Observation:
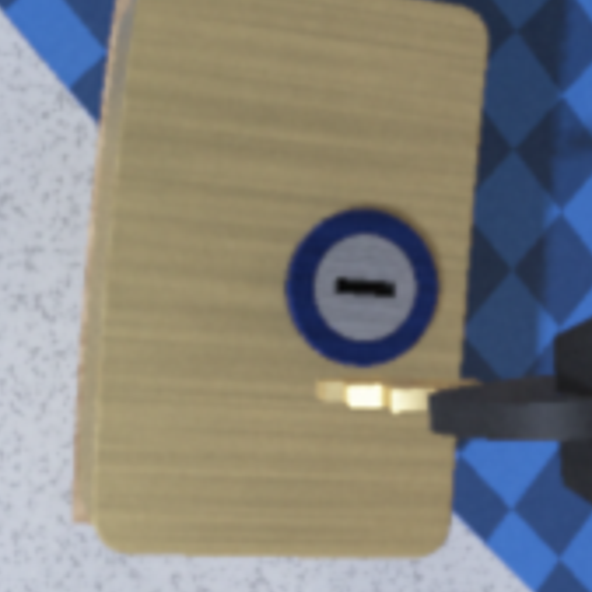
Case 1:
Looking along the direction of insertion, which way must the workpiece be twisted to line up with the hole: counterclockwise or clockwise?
clockwise
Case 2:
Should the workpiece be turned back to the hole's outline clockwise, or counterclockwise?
clockwise
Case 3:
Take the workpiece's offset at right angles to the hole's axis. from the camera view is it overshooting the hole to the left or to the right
to the left
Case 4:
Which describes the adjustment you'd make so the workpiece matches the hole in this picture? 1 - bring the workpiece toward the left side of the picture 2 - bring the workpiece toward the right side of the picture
2
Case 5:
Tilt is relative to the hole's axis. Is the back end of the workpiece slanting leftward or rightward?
It slants rightward.
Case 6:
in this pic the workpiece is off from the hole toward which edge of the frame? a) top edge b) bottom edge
b
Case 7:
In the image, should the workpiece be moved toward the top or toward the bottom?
Top
